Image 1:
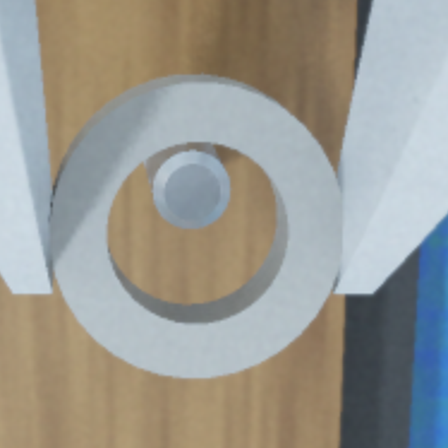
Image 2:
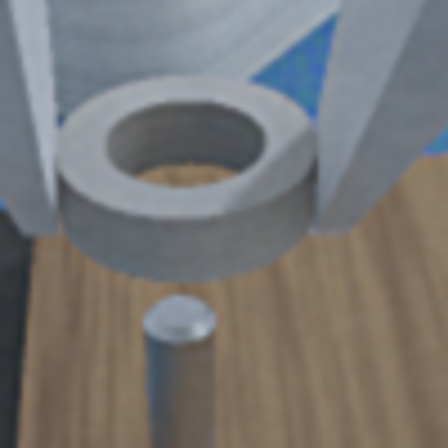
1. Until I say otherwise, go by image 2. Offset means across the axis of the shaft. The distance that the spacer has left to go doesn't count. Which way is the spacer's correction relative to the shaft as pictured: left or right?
Left
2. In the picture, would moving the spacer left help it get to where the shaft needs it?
Yes
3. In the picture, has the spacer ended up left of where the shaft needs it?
No
